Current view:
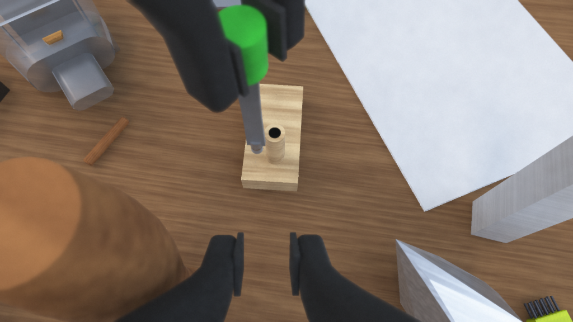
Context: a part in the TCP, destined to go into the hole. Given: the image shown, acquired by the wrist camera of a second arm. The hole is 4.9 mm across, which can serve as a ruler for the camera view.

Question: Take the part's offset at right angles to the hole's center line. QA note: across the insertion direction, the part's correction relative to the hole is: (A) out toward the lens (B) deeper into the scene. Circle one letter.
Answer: B
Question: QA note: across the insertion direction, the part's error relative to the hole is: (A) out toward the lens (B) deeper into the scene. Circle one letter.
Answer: A
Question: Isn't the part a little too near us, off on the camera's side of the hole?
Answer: Yes
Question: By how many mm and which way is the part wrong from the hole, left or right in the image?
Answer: 7 mm left
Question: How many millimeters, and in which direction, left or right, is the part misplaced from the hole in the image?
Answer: 7 mm, left
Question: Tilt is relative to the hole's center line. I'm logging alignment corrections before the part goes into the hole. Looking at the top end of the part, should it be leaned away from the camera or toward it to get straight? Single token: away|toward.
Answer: away
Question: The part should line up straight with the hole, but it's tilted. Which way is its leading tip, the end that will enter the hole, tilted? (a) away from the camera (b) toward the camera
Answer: a
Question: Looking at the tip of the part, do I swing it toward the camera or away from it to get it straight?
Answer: Toward
